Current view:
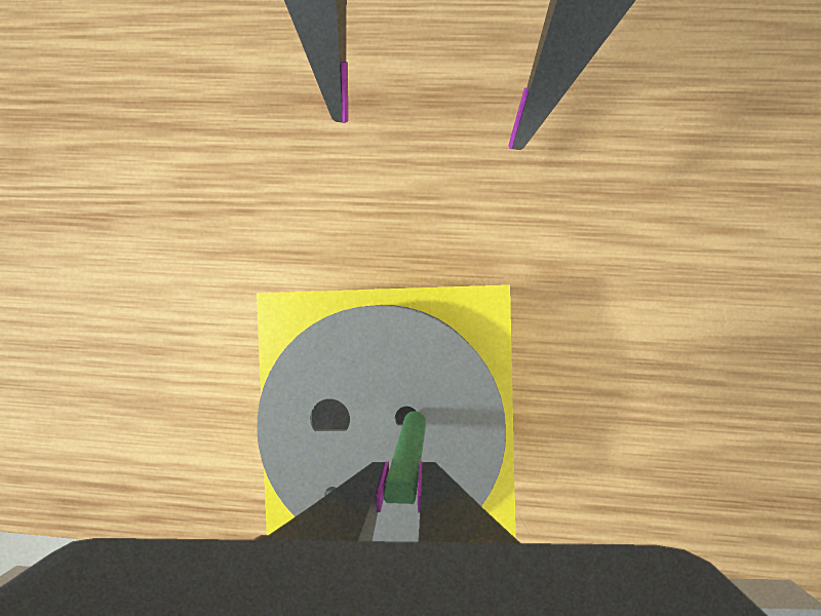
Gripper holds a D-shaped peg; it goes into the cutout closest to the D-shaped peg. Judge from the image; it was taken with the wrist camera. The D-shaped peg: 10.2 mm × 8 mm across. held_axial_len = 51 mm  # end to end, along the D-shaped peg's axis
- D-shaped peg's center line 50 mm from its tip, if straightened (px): [408, 483]
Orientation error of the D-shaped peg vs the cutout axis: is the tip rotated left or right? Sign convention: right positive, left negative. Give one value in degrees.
2.5
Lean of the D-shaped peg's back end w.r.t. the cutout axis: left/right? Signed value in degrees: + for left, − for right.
2.5
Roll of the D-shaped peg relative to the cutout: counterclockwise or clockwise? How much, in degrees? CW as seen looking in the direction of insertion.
0.0°
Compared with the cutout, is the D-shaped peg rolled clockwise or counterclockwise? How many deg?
0.0°
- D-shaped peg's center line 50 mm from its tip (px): [399, 493]
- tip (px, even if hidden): [415, 421]
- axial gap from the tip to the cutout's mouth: 4.3 mm
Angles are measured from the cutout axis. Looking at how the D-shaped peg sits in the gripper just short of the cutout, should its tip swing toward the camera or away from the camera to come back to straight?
Its tip should swing 4.0° away from the camera.
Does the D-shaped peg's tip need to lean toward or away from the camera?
It needs to lean away from the camera.
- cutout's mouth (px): [406, 418]
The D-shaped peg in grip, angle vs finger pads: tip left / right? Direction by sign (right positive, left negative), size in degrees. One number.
3.1
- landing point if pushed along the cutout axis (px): [415, 418]
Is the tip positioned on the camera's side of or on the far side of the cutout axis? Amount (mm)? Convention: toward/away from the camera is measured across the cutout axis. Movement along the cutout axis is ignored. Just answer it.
camera's side, 0.7 mm
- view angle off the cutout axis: 20.6°
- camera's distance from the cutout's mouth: 16.1 cm
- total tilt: 4.7°
